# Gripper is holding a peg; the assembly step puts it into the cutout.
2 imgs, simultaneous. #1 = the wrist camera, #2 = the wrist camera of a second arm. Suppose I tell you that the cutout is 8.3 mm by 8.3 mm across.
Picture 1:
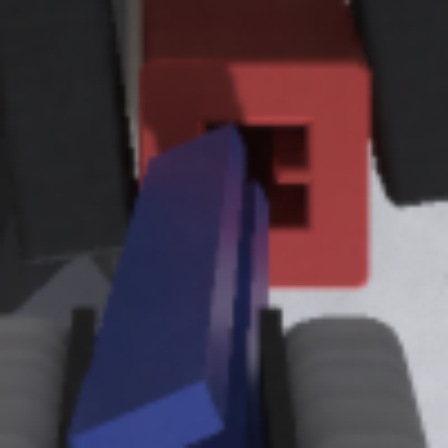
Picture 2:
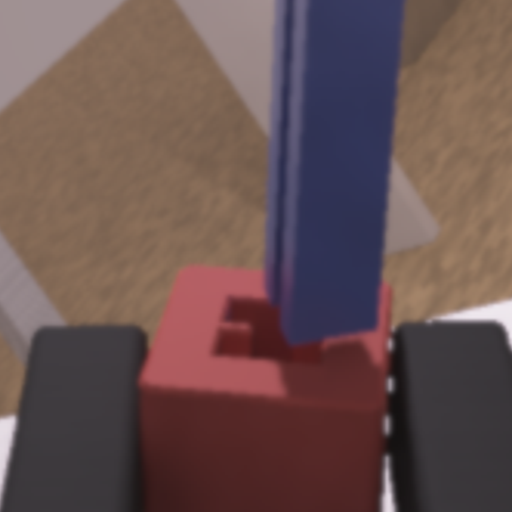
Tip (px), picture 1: (209, 183)
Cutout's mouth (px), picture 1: (255, 175)
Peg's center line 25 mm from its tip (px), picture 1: (199, 248)
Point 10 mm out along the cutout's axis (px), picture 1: (259, 213)
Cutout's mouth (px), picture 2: (273, 328)
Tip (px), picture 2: (319, 309)
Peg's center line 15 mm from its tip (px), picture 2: (329, 147)
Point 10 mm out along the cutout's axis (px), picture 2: (274, 217)
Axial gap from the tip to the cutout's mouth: 2.2 mm
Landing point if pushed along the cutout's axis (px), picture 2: (319, 332)
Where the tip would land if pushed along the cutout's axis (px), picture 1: (208, 175)
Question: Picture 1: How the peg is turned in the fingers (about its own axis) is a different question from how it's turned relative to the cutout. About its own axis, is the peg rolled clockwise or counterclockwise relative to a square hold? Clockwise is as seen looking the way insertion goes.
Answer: Counterclockwise
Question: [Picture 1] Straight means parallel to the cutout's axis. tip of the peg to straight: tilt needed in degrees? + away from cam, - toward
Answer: -6°
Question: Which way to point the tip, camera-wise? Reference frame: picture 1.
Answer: Toward the camera.
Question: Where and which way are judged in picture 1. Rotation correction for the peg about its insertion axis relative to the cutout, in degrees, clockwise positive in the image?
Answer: +24
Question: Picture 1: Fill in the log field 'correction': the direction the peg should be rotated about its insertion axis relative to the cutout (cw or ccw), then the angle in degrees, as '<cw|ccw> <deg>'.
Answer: cw 24
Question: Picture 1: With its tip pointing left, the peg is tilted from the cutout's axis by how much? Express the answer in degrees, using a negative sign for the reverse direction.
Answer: -2
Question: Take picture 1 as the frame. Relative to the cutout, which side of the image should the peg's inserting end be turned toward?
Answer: Left
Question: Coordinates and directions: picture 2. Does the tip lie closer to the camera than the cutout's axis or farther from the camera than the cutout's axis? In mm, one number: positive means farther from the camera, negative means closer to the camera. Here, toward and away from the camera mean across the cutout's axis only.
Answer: -0.4
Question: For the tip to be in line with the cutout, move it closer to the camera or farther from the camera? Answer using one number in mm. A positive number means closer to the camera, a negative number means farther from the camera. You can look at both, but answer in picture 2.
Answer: -0.4
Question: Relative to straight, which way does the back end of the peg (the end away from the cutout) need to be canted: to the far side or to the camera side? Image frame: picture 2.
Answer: Far side
